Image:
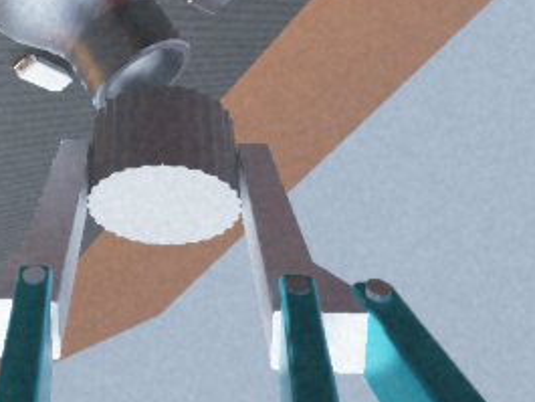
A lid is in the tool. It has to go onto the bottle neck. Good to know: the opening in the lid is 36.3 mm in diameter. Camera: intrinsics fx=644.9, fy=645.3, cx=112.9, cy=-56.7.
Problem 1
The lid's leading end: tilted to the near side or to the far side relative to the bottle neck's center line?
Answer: far side

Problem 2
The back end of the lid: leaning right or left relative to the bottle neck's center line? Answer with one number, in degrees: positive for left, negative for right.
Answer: +27

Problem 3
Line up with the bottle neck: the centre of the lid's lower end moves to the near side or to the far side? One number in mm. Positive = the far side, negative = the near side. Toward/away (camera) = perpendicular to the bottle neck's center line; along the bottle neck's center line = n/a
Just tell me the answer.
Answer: +6.4
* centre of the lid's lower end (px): [163, 128]
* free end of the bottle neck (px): [145, 79]
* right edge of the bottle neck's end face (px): [189, 49]
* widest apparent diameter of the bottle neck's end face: 107 px
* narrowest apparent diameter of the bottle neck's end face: 45 px
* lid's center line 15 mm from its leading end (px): [163, 174]
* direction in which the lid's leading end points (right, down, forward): [0.06, -0.63, 0.77]
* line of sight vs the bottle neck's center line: 66 degrees
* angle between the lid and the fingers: 27 degrees
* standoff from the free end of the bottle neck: 19.0 mm
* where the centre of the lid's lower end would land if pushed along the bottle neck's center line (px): [131, 78]
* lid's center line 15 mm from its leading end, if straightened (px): [191, 171]
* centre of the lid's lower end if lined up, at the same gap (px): [177, 127]
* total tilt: 33 degrees
